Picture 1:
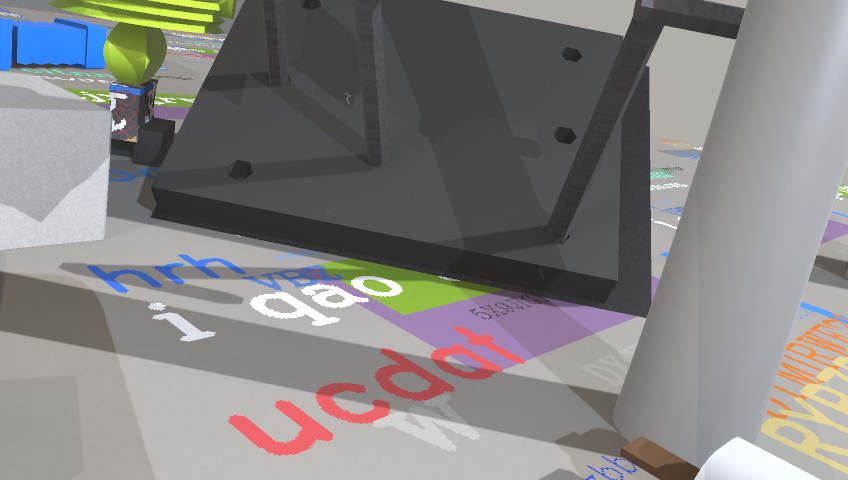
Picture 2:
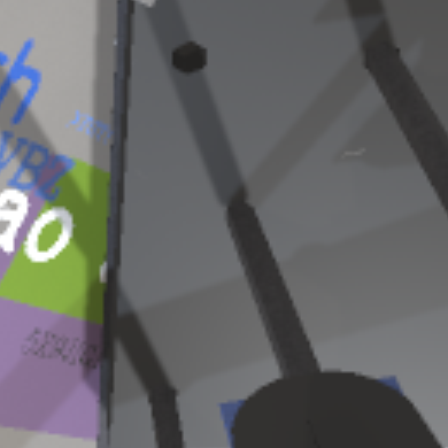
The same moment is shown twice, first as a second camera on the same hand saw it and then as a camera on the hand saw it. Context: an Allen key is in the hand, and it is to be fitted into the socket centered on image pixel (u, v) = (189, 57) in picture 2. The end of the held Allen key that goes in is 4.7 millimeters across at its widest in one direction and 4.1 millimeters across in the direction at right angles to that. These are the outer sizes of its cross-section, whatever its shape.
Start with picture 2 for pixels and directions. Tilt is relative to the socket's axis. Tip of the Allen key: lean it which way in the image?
Right

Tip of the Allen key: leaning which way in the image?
Left

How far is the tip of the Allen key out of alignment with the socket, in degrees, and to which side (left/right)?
3 degrees, left

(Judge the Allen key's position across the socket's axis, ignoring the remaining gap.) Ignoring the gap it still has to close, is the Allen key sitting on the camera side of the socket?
No

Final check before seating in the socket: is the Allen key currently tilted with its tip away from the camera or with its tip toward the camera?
It is tilted with its tip 6° away from the camera.

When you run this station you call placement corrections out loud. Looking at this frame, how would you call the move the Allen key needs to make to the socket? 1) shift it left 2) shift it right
1

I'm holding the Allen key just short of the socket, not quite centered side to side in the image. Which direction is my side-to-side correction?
Leftward.
